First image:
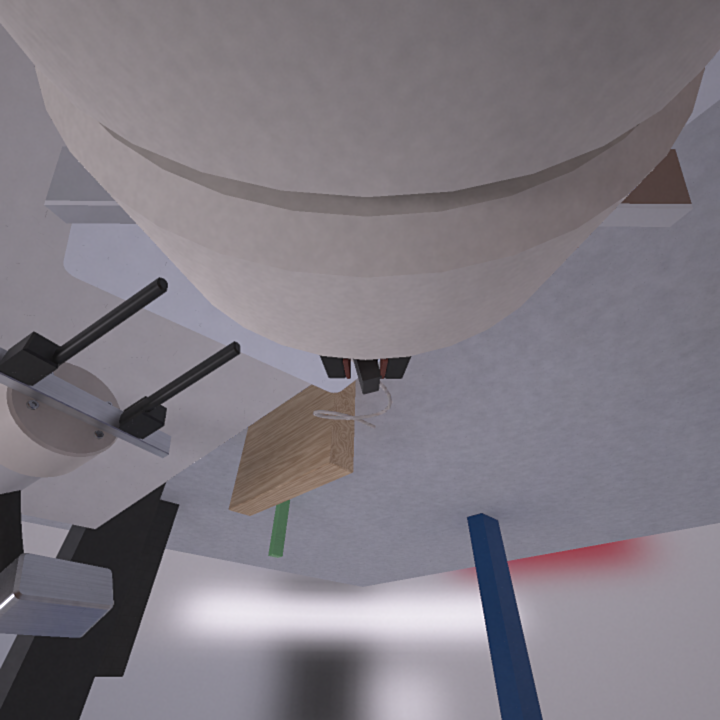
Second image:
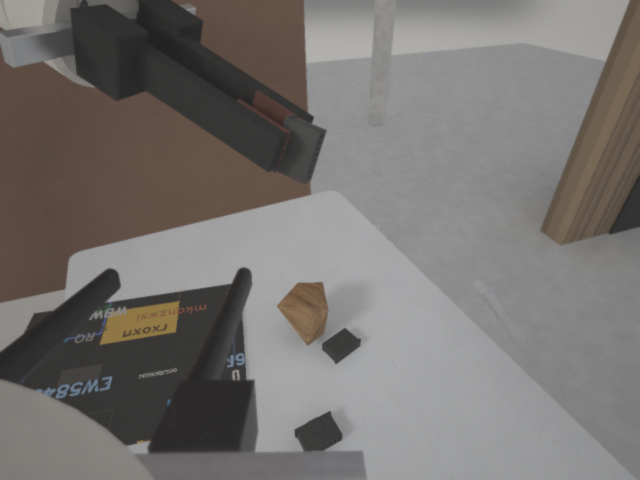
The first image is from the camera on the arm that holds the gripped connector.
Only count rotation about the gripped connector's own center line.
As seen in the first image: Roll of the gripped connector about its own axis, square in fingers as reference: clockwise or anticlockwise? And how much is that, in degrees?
Anticlockwise, 15.3°
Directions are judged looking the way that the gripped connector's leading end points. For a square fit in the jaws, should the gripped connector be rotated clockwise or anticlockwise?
Clockwise
